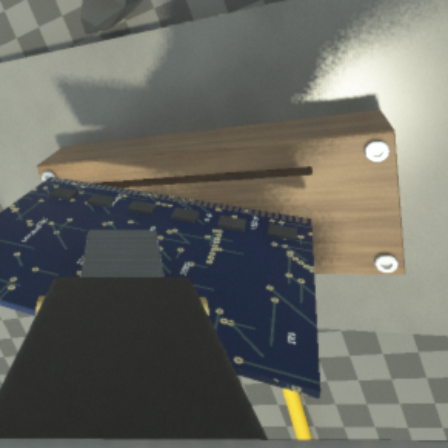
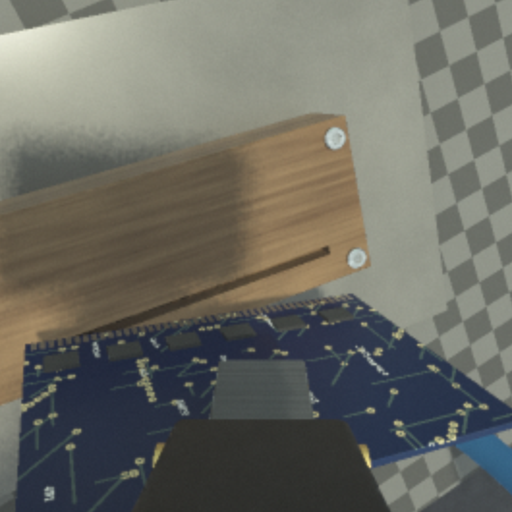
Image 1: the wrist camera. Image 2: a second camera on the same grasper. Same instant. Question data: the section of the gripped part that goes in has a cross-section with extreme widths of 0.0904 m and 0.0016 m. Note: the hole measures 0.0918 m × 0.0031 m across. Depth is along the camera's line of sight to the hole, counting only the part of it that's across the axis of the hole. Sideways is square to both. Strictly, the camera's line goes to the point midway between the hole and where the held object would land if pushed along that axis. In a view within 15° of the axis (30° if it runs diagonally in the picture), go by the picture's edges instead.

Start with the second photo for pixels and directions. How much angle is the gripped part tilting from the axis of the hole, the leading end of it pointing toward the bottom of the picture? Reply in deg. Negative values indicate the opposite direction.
-2
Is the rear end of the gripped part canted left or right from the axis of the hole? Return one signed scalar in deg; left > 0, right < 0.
-1
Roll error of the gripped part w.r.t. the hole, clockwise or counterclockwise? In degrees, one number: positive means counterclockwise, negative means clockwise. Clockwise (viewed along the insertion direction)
-13
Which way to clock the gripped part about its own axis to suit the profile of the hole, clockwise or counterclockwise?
counterclockwise
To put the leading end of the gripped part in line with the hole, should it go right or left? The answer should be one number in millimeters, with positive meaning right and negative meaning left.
-0.1
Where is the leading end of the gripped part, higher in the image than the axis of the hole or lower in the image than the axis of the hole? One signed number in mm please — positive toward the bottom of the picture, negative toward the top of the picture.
0.3
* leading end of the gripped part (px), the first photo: (167, 197)
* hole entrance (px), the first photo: (178, 180)
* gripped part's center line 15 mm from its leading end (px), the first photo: (154, 216)
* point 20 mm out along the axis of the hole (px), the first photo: (164, 204)
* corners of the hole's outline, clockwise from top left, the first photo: (71, 184), (308, 166), (310, 175), (73, 191)
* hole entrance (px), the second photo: (192, 298)
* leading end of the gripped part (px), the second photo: (205, 318)
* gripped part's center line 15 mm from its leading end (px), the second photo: (221, 343)
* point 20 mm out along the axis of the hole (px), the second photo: (209, 324)
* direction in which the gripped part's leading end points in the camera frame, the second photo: [-0.36, -0.27, 0.89]
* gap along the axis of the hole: 14.9 mm
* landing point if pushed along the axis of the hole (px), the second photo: (192, 299)
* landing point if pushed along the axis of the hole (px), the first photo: (177, 179)
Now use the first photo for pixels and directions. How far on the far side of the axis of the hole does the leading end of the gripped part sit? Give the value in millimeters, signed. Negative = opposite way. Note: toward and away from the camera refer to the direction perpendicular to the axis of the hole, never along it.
-0.2
